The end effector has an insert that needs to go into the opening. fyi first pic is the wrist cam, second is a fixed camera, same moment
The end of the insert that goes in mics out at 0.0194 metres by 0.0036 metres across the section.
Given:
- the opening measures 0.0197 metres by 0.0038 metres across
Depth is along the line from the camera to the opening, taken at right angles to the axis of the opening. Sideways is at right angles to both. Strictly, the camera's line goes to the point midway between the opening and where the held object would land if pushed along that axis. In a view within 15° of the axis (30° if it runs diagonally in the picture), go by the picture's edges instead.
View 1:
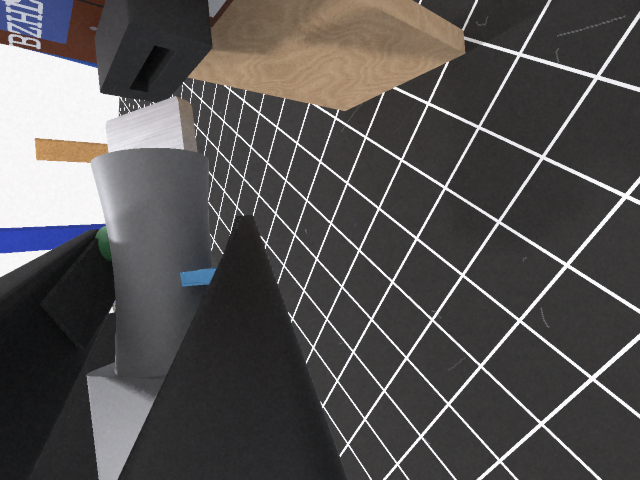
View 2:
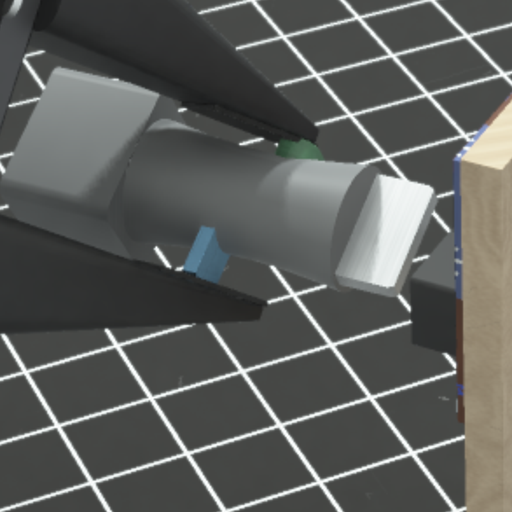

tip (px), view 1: (146, 111)
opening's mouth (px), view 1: (151, 71)
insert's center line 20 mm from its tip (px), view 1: (158, 211)
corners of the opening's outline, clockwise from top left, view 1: (154, 45), (177, 51), (148, 92), (129, 89)
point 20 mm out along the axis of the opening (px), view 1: (161, 174)
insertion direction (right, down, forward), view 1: [-0.09, -1.00, -0.01]
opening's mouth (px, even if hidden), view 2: (451, 264)
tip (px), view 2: (416, 242)
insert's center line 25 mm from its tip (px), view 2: (279, 210)
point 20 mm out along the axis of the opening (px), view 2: (342, 234)
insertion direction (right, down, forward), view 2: [0.90, 0.26, -0.34]
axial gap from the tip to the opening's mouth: 7.3 mm
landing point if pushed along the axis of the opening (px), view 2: (456, 253)
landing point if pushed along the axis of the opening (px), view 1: (143, 74)

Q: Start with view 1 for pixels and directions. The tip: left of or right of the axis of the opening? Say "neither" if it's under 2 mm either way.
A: neither

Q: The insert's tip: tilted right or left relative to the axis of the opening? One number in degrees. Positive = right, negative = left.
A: -1

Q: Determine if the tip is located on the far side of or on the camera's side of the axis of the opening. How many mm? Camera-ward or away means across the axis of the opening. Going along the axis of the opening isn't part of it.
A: 1.5 mm to the far side

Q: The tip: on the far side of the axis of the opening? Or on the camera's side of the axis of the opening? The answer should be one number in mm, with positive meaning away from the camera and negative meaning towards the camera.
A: +1.5

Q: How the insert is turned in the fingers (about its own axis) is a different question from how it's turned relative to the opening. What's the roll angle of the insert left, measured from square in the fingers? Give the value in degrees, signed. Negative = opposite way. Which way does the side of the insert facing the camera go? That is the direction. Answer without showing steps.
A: +19

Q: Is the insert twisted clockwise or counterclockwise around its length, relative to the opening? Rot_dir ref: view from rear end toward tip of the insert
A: clockwise

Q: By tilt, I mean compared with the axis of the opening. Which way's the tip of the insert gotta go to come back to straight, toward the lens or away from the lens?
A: Toward

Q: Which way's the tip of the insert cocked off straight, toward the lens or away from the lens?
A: Away
